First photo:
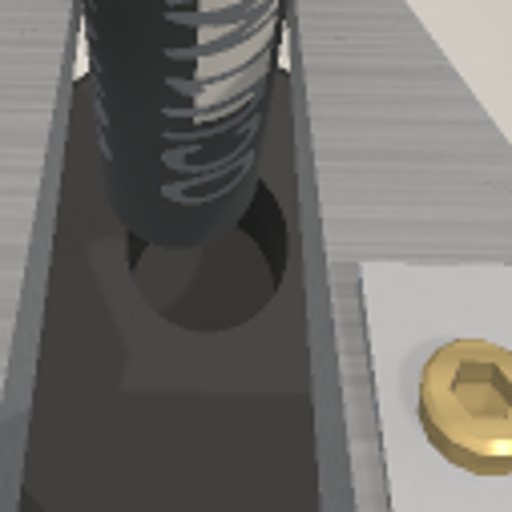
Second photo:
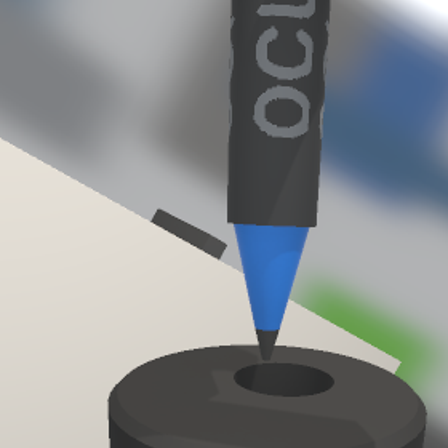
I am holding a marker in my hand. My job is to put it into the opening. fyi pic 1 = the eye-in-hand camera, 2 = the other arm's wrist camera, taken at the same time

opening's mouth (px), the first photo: (207, 241)
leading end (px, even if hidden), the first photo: (177, 236)
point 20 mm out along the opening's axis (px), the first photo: (212, 187)
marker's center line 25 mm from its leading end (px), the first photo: (180, 164)
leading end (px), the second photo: (266, 359)
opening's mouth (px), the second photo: (283, 378)
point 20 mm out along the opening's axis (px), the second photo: (289, 273)
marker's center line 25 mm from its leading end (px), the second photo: (271, 225)
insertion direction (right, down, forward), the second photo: [-0.04, 0.97, 0.25]
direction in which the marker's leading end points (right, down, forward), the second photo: [-0.04, 0.97, 0.25]
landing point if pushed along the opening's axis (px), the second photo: (265, 376)
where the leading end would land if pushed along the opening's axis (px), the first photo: (177, 244)
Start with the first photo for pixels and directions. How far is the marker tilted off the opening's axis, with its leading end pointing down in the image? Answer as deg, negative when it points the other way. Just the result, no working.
0
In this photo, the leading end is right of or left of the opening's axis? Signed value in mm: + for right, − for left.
-4
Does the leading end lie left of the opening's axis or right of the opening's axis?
left
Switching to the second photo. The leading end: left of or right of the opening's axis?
left
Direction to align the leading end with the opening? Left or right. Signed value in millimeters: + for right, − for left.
+4
